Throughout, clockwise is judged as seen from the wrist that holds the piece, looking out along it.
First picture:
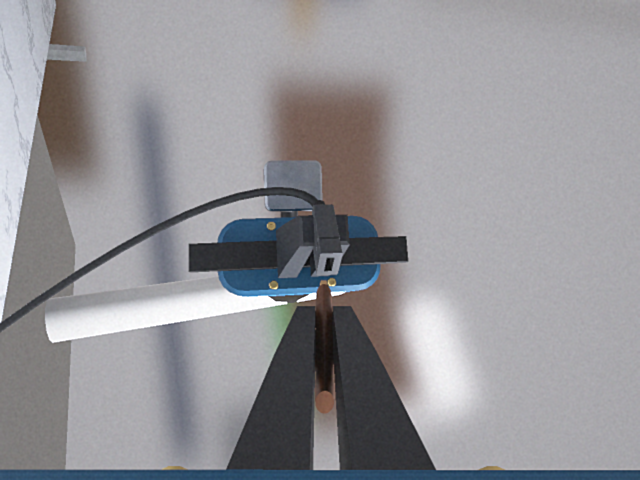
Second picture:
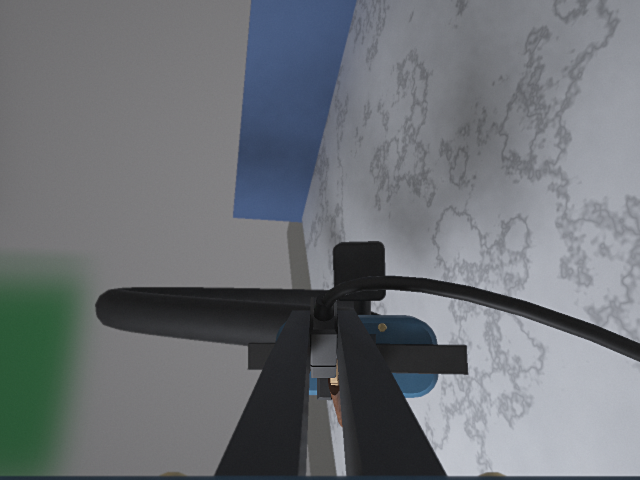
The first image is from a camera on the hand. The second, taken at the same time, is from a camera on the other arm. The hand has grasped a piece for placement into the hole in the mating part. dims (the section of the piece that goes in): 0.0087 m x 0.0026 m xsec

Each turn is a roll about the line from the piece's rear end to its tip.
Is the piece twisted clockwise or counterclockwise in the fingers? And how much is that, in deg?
0.0°
